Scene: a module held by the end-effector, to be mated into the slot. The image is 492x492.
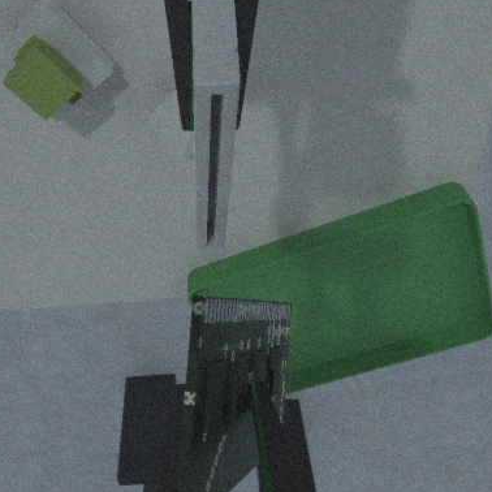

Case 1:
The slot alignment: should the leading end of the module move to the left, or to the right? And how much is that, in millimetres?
8 mm left
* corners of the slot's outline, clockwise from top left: (211, 97), (222, 96), (214, 244), (206, 244)
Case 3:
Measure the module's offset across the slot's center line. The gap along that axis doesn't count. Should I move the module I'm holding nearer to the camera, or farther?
I should move it farther.
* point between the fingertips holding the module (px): (220, 391)
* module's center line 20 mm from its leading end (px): (247, 402)
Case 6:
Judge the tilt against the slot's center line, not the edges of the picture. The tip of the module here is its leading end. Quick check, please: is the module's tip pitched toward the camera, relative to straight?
Yes
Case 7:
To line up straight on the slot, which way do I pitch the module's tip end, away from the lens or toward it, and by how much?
Away from the lens, 19°
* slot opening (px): (212, 186)
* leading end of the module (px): (255, 299)
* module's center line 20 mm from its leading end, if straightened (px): (262, 402)
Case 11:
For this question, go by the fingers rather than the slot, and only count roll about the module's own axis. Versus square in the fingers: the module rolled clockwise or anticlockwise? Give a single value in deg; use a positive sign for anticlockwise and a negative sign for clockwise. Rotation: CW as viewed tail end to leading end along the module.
+21
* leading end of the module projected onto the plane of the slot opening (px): (245, 172)
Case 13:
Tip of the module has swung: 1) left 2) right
2
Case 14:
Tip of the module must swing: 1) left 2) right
1
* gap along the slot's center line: 30 mm
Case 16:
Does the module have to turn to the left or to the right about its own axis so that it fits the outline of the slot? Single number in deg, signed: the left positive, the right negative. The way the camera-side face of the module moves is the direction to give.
-20
